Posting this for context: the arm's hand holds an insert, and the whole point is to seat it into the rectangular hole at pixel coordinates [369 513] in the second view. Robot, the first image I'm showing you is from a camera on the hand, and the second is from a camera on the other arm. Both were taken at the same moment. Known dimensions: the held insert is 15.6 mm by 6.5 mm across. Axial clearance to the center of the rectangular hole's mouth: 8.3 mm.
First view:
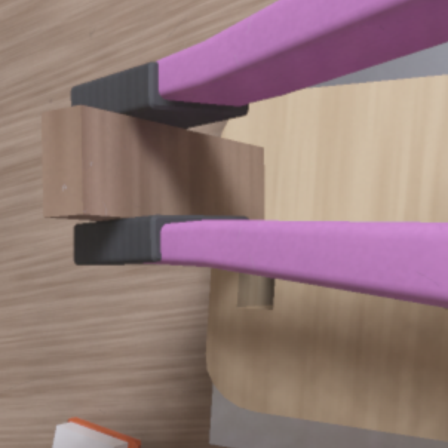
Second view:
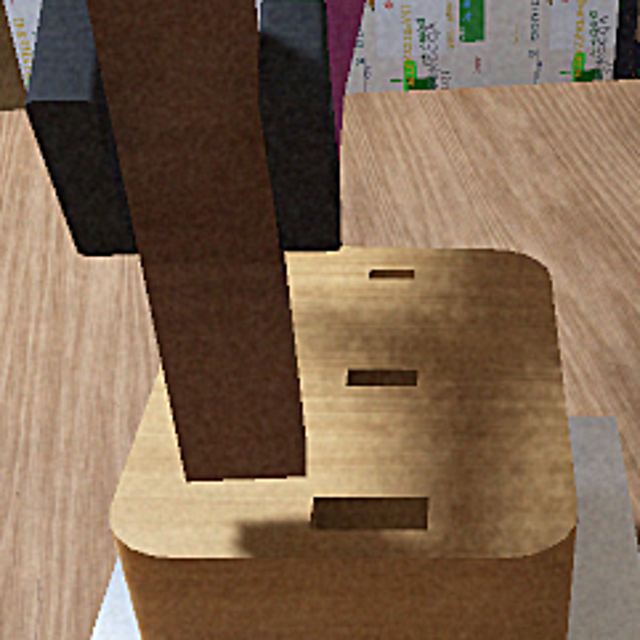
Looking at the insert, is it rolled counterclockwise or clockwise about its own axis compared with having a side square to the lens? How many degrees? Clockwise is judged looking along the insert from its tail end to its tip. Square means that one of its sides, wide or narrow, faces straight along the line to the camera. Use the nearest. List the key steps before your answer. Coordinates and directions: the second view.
Across its tip, its midline runs from (188, 467) to (306, 462)
Square to the camera, that would run from (188, 472) to (306, 457)
So it's rolled about 9° clockwise
So: clockwise, 9°
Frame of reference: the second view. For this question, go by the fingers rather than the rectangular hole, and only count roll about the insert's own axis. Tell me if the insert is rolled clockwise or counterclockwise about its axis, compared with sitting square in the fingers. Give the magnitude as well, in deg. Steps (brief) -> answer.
Across its tip, its midline runs from (188, 467) to (306, 462)
Square in the fingers, that would run from (188, 467) to (306, 462)
So it's rolled about 0°
So: 0°
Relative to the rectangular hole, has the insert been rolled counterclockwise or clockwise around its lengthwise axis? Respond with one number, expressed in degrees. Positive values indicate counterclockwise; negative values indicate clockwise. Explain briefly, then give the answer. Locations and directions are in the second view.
Across its tip, its midline runs from (188, 467) to (306, 462)
Matched to the rectangular hole, that would run from (188, 464) to (306, 465)
So it's rolled about 4° counterclockwise
So: +4
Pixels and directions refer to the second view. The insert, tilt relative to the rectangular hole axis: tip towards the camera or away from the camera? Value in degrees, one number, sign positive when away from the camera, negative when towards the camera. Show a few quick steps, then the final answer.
If it were straight, the insert would be seen about 54° from end-on
It's seen about 54° from end-on
Its tail end leans 54 - 54 = 0°
So: 0
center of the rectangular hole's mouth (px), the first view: (257, 269)
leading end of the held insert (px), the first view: (247, 189)
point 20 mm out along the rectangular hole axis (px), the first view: (215, 269)
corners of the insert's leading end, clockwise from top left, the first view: (229, 151), (264, 147), (265, 227), (230, 229)
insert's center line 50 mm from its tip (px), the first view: (121, 170)
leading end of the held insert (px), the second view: (247, 464)
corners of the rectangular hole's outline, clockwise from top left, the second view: (313, 497), (428, 497), (427, 530), (308, 530)
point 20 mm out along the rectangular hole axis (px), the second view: (361, 393)
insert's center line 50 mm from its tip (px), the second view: (187, 85)
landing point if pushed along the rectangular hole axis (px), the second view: (255, 512)
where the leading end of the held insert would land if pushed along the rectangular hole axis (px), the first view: (263, 191)
